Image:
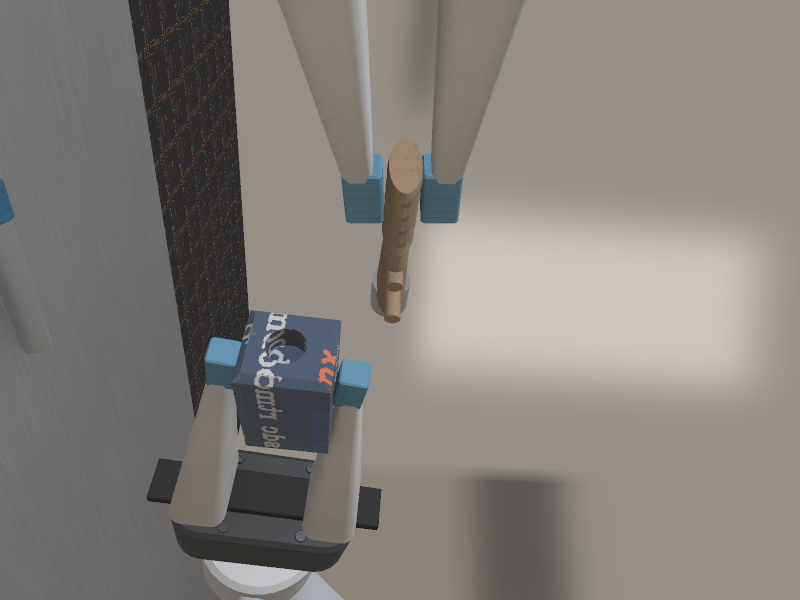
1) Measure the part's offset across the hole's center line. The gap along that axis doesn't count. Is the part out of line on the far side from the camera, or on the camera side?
On the far side from the camera, 15.3 mm.

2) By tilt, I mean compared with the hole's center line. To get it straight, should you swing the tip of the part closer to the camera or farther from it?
closer

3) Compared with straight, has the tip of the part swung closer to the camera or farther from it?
farther

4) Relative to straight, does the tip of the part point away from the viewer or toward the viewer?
away

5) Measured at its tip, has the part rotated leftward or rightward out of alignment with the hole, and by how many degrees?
Rightward, 2°

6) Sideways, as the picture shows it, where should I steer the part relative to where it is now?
Further left

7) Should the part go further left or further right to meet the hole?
left

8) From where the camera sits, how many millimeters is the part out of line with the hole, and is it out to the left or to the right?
29.5 mm, to the right
